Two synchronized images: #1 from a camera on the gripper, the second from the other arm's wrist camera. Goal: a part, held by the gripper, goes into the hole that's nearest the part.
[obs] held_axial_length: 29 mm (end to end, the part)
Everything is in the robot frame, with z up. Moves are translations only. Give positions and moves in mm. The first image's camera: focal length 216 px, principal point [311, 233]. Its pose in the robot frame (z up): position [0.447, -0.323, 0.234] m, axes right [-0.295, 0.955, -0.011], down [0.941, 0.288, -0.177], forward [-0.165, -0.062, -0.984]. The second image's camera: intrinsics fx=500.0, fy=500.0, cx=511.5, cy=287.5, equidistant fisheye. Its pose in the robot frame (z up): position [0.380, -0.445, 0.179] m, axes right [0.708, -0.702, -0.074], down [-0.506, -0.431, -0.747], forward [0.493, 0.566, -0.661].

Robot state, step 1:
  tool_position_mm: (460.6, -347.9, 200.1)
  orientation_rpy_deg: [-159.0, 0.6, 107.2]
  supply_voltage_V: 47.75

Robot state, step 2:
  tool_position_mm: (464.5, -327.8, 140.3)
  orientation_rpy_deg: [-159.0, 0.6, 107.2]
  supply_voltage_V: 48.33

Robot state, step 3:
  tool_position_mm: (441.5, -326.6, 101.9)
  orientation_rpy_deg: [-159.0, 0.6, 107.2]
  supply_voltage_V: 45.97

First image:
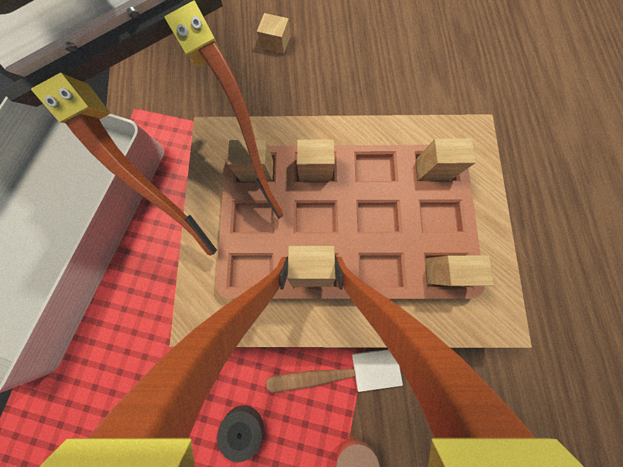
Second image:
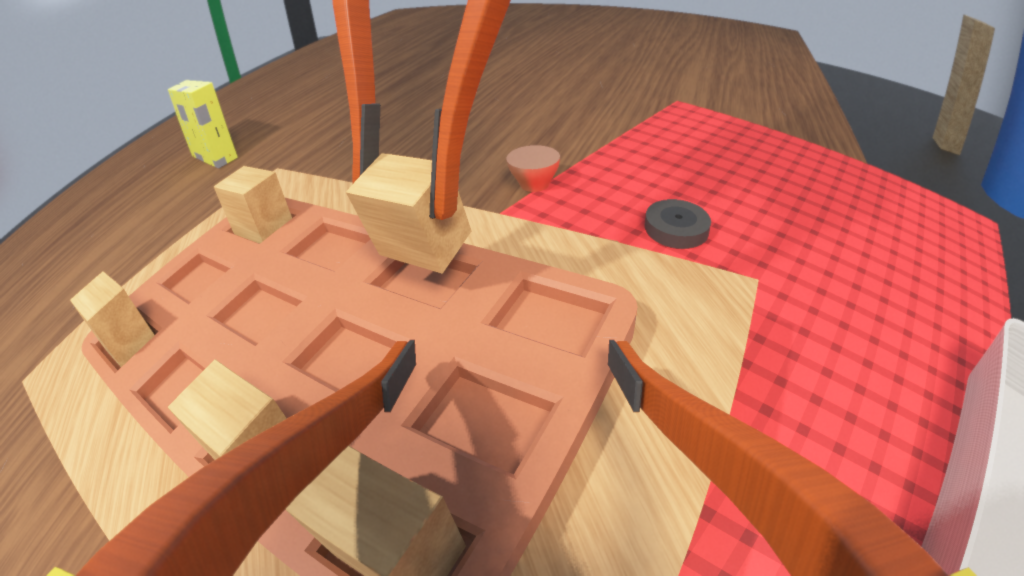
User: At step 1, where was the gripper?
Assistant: (460.6, -347.9, 200.1)
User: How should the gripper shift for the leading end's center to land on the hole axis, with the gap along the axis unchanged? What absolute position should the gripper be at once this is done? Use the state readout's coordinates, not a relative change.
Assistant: (439.5, -323.9, 101.9)
